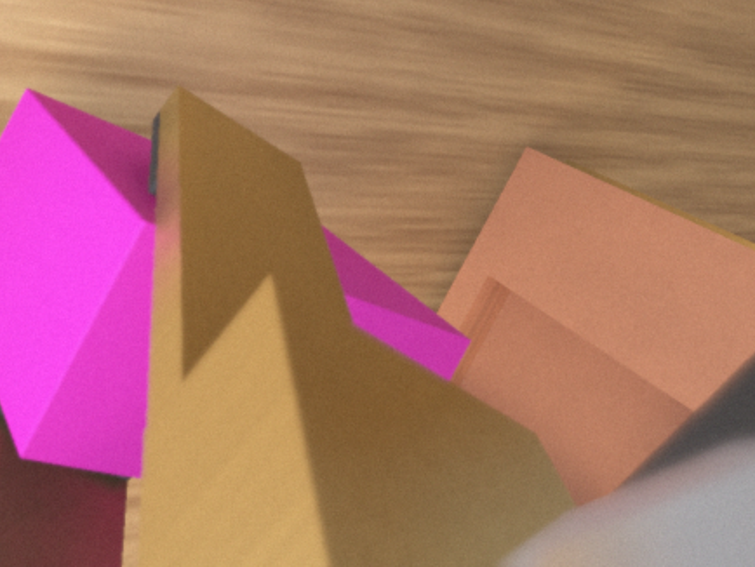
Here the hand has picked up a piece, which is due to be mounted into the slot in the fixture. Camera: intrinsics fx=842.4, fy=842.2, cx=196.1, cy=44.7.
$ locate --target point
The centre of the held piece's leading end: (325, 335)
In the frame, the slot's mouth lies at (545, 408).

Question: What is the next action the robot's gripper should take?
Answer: It's lined up and straight, so push it straight in.
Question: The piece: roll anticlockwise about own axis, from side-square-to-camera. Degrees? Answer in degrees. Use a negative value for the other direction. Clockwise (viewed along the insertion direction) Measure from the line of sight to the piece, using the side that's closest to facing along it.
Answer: -19
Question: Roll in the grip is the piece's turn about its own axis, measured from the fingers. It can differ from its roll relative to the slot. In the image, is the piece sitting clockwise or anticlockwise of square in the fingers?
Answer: anticlockwise
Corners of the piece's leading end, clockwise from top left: (288, 198), (472, 340), (375, 519), (217, 330)
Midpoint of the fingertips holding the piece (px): (147, 246)
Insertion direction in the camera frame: [0.77, 0.40, 0.49]
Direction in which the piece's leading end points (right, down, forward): [0.77, 0.40, 0.50]
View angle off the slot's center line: 32°
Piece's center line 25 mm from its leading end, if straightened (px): (205, 295)
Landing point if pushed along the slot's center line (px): (544, 406)
